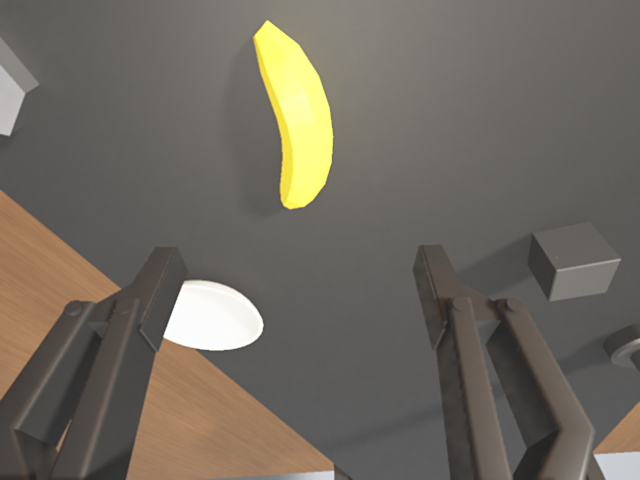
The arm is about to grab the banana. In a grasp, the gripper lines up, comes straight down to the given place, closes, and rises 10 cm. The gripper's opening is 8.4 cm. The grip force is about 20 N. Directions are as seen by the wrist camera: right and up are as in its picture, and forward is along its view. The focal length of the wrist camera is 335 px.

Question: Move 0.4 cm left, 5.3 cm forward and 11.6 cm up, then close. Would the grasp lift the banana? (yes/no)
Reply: no
